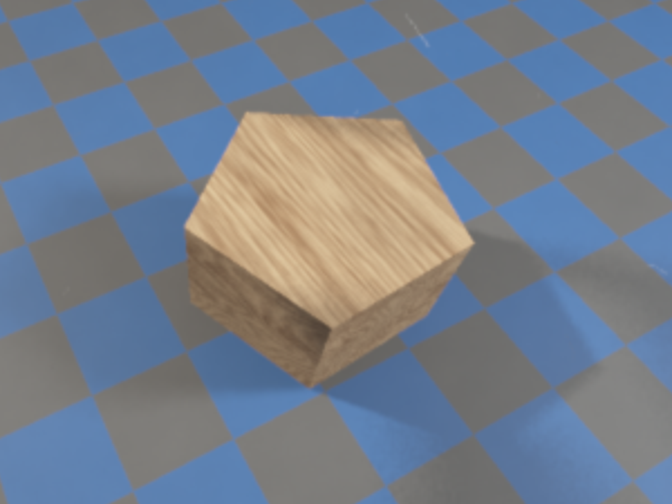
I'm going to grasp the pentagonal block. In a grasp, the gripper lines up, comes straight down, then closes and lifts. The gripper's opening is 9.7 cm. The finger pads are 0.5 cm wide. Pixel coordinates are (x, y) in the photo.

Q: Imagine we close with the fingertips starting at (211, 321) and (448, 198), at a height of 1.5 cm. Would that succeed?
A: Yes.
